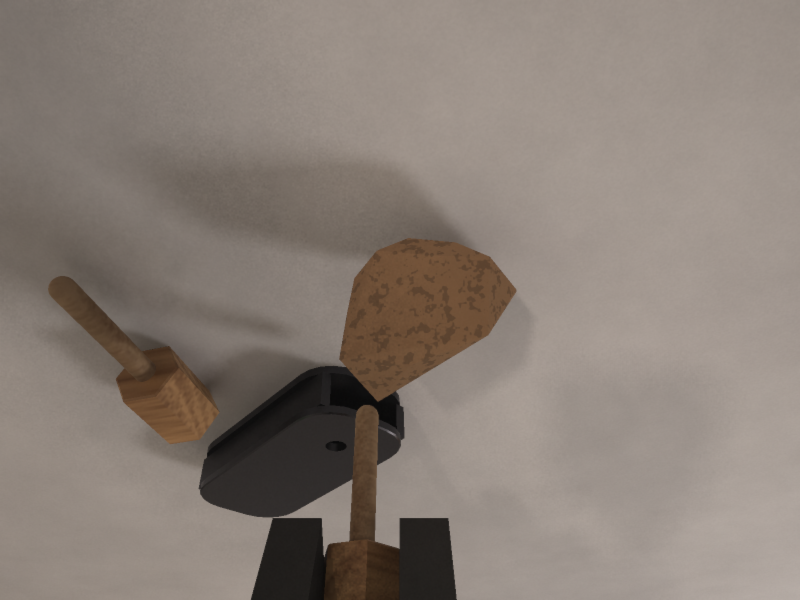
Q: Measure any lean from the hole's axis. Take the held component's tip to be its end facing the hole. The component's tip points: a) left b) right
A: b
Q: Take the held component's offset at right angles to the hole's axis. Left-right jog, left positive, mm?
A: 8.4 mm
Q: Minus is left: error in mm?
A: 8.4 mm
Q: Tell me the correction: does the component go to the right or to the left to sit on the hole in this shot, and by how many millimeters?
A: To the left, 8.4 millimeters
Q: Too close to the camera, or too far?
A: Too close.
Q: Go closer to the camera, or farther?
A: Farther.
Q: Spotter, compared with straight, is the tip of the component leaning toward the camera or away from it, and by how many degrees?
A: Toward the camera, 2°
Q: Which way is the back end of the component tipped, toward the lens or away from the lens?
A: Away from the lens
